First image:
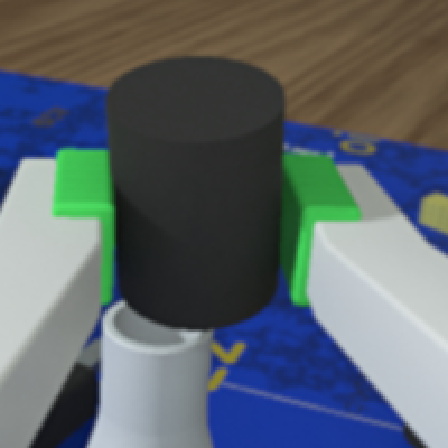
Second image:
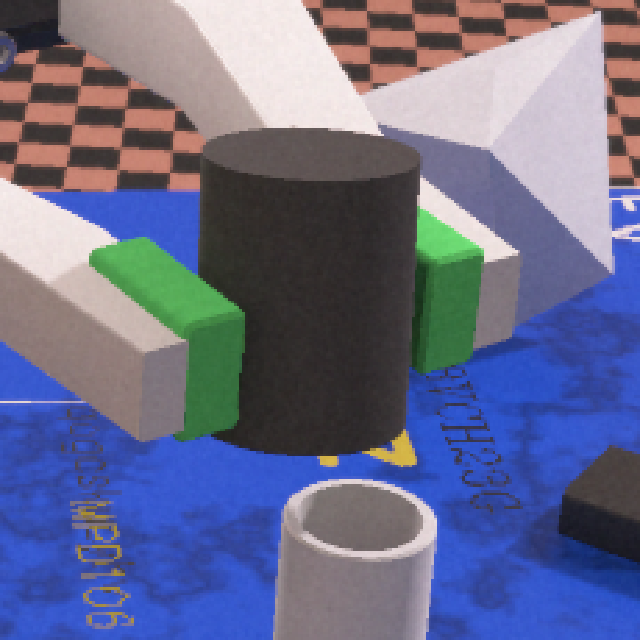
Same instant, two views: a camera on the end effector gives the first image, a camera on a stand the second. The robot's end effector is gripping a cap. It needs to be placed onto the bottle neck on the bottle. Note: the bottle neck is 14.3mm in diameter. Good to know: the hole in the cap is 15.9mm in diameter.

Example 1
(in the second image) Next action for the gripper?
Tilt the cap's upper end 10° nearer to the camera, pivoting on its lower end. Move the cap 6.3 mm to the right and 1.3 mm nearer to the camera. Then slide it straight on.
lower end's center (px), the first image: (198,280)
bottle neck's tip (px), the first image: (158,321)
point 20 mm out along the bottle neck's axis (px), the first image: (165,179)
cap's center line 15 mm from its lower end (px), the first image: (196,175)
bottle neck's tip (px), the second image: (360,517)
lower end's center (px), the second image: (299,421)
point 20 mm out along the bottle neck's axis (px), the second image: (377,326)
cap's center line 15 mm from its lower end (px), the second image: (306,264)
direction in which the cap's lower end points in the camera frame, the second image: [-0.02, 0.96, 0.29]
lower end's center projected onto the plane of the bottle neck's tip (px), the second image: (292,503)
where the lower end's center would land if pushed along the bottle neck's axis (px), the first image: (193,342)
